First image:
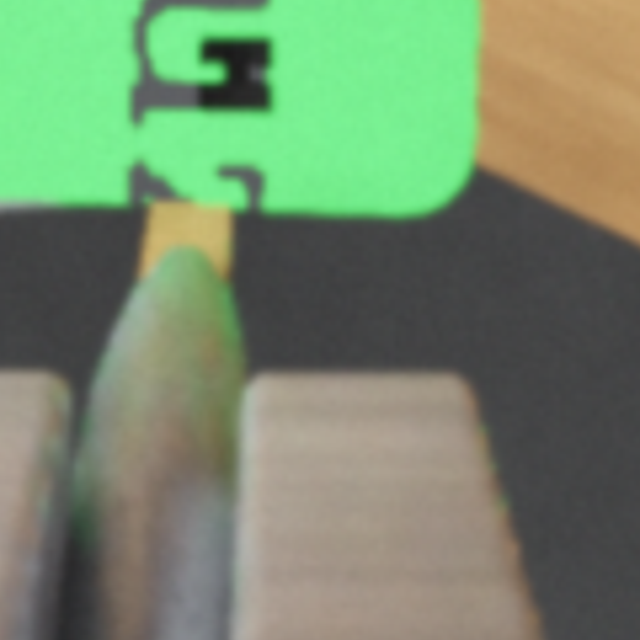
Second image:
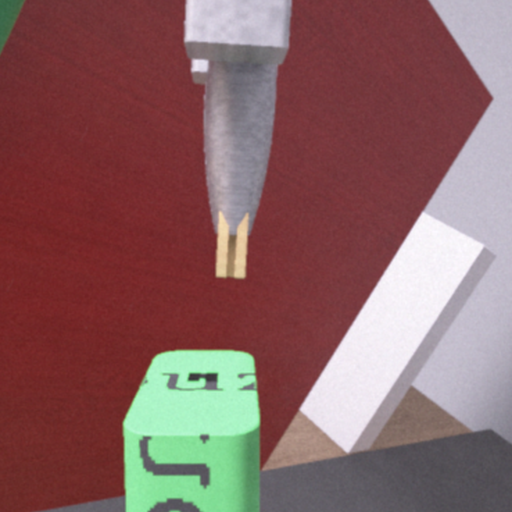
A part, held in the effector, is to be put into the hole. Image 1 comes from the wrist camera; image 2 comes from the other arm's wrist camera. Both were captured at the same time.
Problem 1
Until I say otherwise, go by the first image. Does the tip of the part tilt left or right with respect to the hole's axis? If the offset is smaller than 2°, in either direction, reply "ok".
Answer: Left
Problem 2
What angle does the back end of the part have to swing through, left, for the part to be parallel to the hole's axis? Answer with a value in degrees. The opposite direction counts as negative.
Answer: 3
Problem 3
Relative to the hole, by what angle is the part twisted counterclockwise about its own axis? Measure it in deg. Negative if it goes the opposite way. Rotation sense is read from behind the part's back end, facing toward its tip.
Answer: 1
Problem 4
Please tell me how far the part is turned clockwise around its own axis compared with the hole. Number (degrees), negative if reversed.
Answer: -1
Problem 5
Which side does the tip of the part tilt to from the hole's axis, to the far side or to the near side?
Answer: Near side
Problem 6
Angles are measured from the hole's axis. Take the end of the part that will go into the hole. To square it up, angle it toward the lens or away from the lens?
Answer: Away from the lens
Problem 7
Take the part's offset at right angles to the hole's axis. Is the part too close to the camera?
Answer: No.
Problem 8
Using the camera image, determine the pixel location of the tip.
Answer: [191, 240]
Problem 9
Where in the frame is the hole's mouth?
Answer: [236, 73]
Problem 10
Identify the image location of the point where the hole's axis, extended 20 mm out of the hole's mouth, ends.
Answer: [210, 194]
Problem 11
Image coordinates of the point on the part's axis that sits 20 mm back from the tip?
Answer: [168, 442]
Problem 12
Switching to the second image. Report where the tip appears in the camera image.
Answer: [230, 275]
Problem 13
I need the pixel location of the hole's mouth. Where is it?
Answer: [202, 376]
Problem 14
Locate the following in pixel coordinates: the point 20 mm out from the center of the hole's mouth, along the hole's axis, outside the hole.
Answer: [201, 240]
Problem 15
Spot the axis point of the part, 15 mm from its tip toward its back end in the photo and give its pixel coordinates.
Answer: [236, 168]
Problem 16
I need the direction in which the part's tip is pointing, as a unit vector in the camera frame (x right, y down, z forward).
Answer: [-0.06, 0.99, 0.10]
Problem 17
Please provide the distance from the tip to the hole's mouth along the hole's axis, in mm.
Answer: 15.1
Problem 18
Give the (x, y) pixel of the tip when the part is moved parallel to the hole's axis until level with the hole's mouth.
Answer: [230, 379]
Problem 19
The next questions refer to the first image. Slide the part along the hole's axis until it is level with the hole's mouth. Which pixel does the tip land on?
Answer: [213, 143]
